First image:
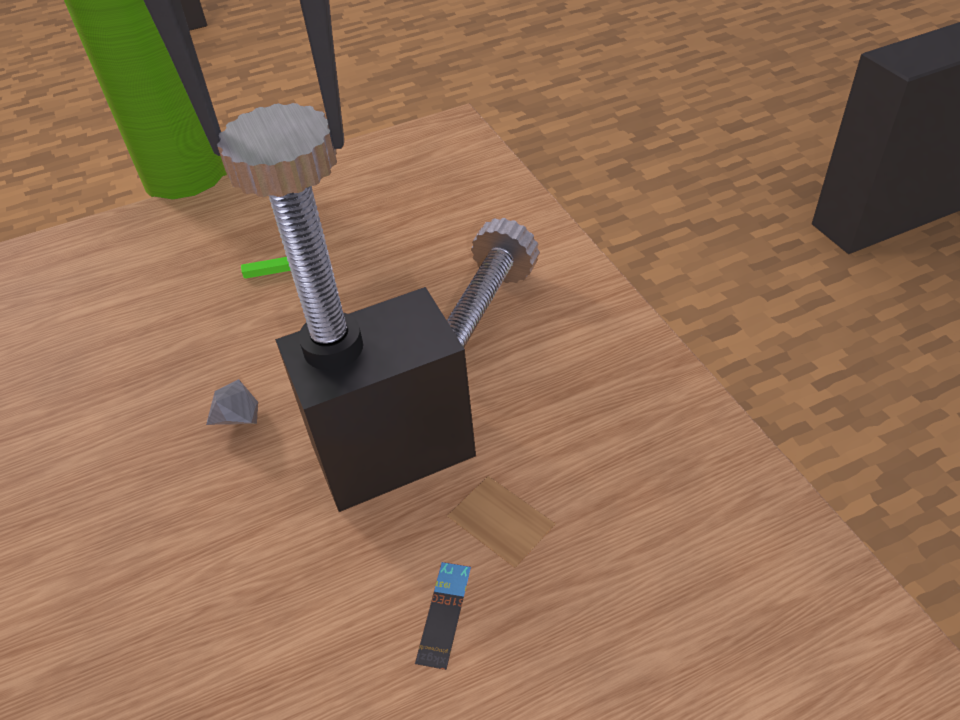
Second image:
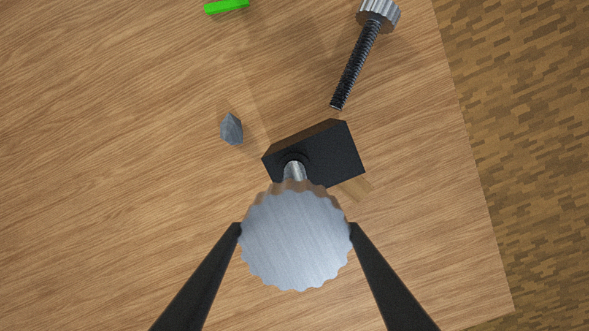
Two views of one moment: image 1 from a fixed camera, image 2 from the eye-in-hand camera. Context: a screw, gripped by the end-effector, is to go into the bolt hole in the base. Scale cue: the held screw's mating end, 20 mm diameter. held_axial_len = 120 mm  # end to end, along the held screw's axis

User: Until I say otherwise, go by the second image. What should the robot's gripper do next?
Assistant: It's lined up and straight, so slide it straight in.
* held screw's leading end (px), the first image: (328,330)
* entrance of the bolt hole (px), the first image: (329,332)
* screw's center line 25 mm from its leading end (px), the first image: (319,296)
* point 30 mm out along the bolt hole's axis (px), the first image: (317,291)
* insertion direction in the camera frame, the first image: [0.06, 0.68, 0.73]
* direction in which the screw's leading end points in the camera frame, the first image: [0.06, 0.68, 0.73]
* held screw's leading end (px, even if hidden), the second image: (294,170)
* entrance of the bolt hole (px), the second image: (294,170)
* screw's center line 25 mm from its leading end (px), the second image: (294,178)
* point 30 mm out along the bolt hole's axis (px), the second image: (294,179)
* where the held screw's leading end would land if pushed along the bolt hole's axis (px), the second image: (294,170)
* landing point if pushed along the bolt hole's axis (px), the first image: (329,332)
